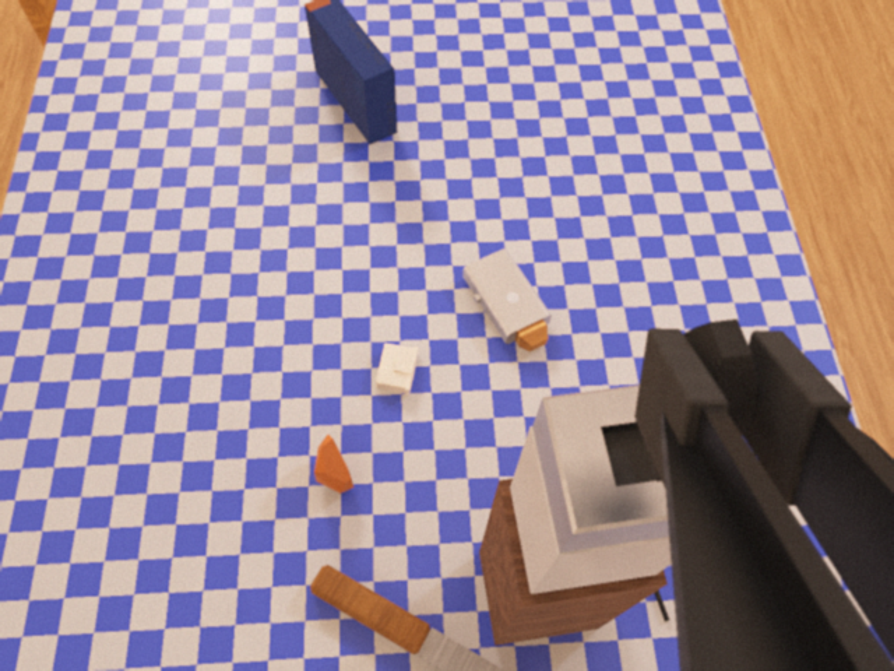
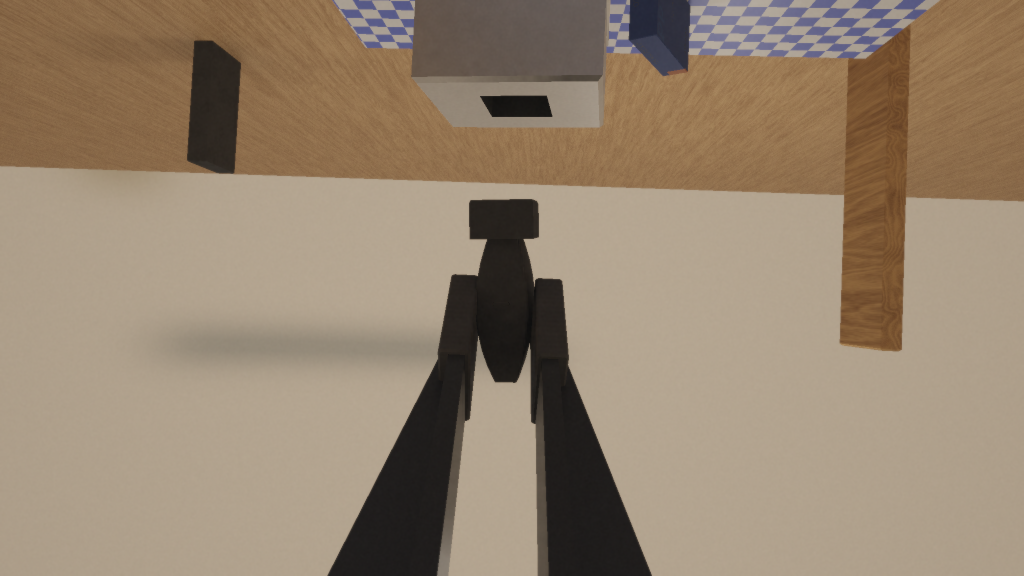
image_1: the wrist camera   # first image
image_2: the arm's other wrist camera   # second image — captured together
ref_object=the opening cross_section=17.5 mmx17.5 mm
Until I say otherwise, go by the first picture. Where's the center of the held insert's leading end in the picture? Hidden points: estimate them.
[678, 449]

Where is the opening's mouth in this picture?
[638, 451]

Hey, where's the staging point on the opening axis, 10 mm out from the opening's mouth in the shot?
[647, 439]

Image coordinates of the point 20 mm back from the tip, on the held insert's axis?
[698, 407]

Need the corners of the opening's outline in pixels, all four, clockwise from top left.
[600, 426], [660, 418], [678, 477], [615, 486]

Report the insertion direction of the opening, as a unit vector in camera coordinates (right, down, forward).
[-0.02, 0.47, 0.88]

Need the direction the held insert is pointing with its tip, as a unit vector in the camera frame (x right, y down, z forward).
[0.04, 0.58, 0.81]

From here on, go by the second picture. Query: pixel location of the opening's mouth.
[517, 106]

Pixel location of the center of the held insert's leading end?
[505, 200]

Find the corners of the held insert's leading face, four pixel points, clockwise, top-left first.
[470, 199], [531, 198], [537, 201], [481, 202]

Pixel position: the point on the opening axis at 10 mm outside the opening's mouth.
[516, 143]

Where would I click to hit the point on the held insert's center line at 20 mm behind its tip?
[506, 278]

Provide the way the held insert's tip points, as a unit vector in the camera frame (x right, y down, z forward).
[-0.01, -0.99, -0.10]

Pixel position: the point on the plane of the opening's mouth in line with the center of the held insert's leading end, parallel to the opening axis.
[510, 95]

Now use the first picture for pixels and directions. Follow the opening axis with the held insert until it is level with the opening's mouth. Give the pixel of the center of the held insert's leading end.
[649, 482]

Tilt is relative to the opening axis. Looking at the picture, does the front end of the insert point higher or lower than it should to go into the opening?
lower

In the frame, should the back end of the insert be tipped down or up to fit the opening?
down

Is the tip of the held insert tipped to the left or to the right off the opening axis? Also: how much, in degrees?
3 degrees right

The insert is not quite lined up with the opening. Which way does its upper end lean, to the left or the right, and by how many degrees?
To the left, 3°

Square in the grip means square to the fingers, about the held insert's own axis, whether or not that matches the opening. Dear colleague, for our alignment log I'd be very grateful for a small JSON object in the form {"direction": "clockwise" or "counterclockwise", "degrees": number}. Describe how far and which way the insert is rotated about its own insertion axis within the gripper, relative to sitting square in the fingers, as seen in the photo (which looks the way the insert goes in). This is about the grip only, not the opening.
{"direction": "counterclockwise", "degrees": 8}

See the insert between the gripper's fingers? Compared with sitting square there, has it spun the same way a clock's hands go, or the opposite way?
It has spun the opposite way to a clock's hands, by 8°.

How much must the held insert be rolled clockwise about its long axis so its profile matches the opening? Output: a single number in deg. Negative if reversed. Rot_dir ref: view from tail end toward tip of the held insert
-1

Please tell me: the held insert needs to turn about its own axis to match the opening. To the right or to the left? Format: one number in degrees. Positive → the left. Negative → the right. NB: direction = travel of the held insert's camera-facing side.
-1

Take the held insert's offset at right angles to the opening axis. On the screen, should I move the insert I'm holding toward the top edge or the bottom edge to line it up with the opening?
top

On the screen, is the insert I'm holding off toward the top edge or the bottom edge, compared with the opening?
bottom

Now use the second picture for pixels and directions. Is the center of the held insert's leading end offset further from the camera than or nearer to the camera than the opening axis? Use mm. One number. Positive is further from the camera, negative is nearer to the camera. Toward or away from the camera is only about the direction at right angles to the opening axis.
-9
